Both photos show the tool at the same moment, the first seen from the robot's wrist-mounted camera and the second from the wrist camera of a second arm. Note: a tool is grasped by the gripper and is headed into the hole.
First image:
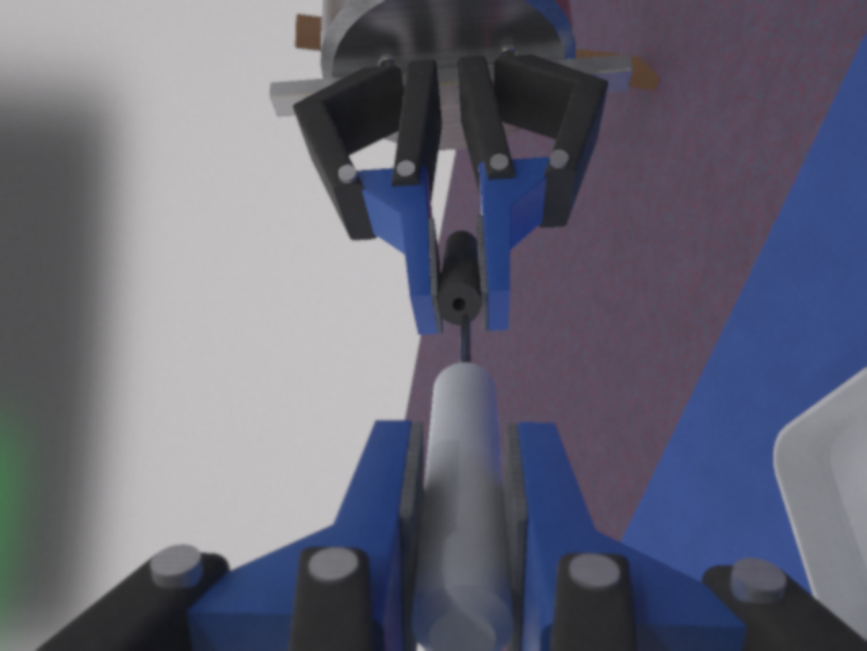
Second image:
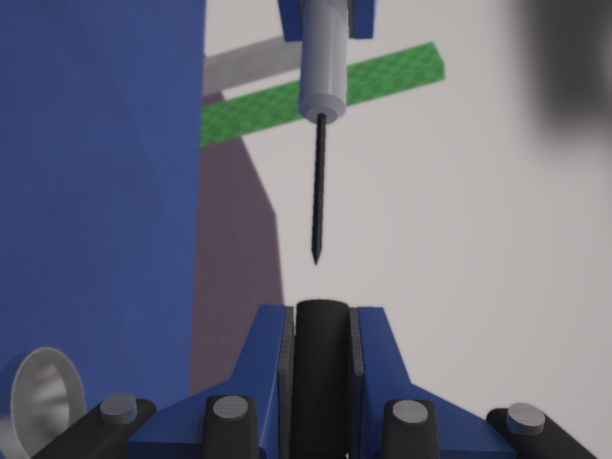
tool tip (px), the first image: (465, 314)
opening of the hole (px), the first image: (459, 304)
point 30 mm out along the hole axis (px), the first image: (457, 348)
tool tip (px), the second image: (315, 265)
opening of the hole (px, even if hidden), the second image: (322, 306)
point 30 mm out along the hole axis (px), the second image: (326, 171)
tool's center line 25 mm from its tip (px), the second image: (319, 160)
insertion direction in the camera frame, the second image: [-0.04, 0.92, -0.38]
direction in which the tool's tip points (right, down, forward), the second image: [-0.04, 0.90, -0.42]
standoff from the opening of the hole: 8.3 mm
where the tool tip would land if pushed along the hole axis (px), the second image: (314, 305)
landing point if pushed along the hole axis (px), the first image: (465, 303)
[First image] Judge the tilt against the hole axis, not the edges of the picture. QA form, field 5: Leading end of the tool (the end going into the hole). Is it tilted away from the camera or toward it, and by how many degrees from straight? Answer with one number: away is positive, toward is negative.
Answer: -2.9°
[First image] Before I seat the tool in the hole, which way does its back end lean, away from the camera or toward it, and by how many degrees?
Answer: Away from the camera, by 2.9 degrees.
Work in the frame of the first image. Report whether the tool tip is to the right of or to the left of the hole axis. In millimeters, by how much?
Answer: right, 1.6 mm
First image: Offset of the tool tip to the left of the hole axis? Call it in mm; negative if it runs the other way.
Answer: -1.6
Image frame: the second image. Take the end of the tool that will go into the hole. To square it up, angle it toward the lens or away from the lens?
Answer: Away from the lens
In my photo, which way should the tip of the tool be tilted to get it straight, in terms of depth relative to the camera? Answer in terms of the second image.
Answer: Away from the camera
